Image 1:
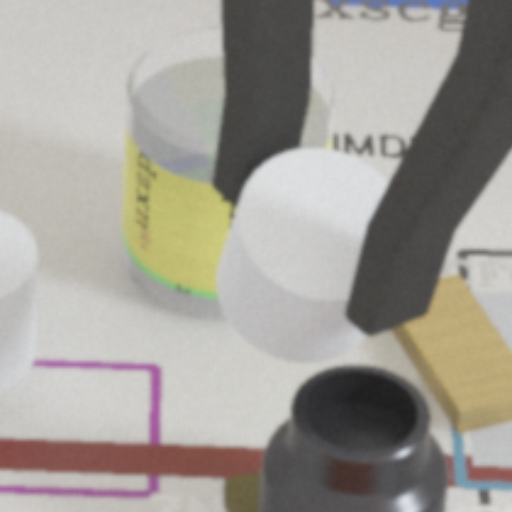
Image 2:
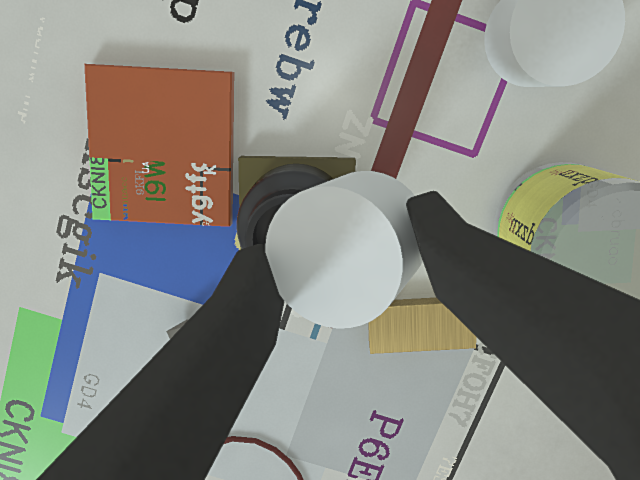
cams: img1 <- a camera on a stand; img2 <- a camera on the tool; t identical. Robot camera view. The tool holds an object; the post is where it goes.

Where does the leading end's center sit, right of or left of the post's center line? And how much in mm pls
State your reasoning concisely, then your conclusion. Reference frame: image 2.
Leading end at (367, 232), post at (290, 240)
Gap along the axis ≈ 15.5 mm
Pushed straight on, it lands at (364, 220)
Its miss has a component of 73.3 px right
Scale that way ≈ 3.23 px/mm
Offset = 73.3 / 3.23 = 22.7 mm
=> 22.7 mm right

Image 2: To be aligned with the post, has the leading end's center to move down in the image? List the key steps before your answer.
Leading end at (367, 232), post at (290, 240)
Gap along the axis ≈ 15.5 mm
Pushed straight on, it lands at (364, 220)
Its miss has a component of 20.6 px up in the image
Scale that way ≈ 3.13 px/mm
Offset = 20.6 / 3.13 = 6.6 mm
=> Yes

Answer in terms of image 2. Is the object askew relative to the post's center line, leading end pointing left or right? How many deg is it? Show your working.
Leading end at (367, 232)
20 mm back along its center line: (343, 250)
If it were straight, that would be at (373, 252)
The difference has a component of 30.2 px left
At about 4.04 px/mm, that's 30.2 / 4.04 = 7.5 mm
Its tail end leans asin(7.5 / 20) = 22° that way, so its leading end points right
=> 22 deg right

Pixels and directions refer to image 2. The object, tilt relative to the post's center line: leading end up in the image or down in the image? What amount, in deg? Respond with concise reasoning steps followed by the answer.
Leading end at (367, 232)
20 mm back along its center line: (343, 250)
If it were straight, that would be at (373, 252)
The difference has a component of 0.2 px up in the image
At about 3.88 px/mm, that's 0.2 / 3.88 = 0.1 mm
Its tail end leans asin(0.1 / 20) = 0° that way
=> 0 deg
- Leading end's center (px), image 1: (298, 288)
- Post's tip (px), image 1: (360, 410)
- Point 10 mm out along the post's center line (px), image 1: (364, 374)
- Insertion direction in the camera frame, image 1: [-0.03, 0.84, 0.54]
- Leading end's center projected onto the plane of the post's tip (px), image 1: (294, 343)

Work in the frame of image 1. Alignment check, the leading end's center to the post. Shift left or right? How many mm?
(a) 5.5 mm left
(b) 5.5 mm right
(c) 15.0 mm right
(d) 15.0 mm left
c
